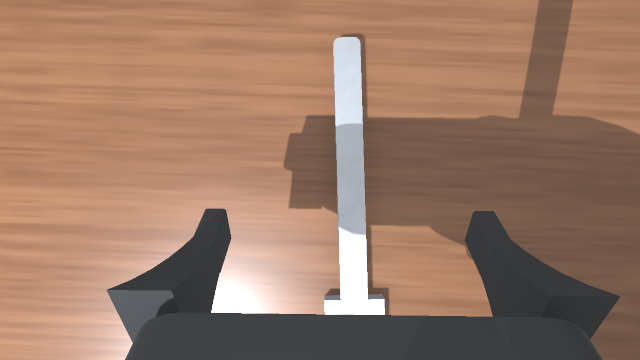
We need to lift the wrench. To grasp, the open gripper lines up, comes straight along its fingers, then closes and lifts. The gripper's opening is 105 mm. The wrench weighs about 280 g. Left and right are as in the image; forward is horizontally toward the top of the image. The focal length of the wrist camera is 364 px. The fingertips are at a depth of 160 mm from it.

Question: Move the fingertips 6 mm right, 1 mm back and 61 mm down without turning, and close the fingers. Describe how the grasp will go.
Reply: It's held firmly, and lifts cleanly.
